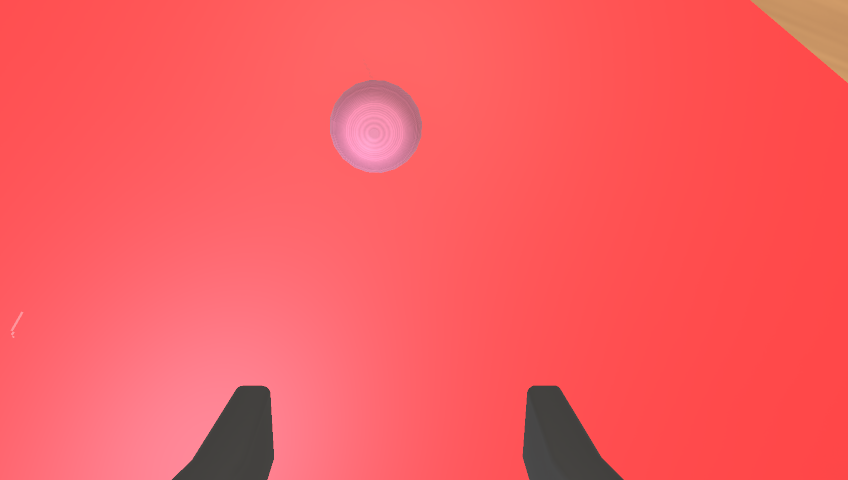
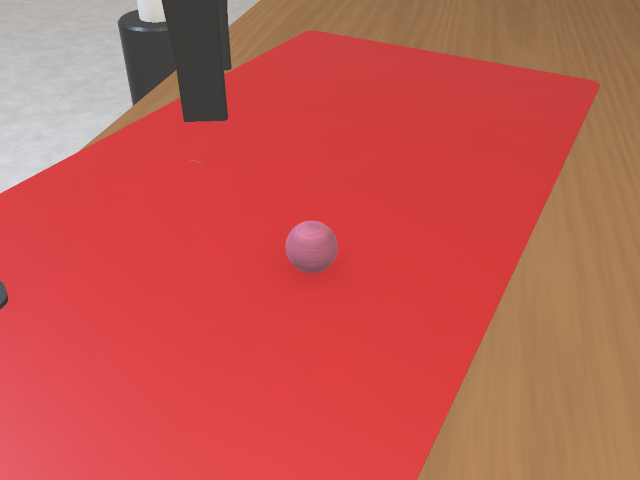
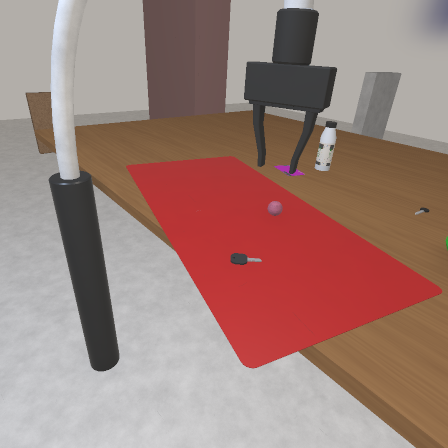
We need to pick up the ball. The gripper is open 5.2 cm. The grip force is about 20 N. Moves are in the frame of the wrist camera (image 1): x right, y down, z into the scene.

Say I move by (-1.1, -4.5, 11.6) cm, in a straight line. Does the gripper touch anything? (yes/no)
yes

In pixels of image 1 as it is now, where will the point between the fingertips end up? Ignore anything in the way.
(381, 221)

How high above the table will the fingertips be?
-1.1 cm
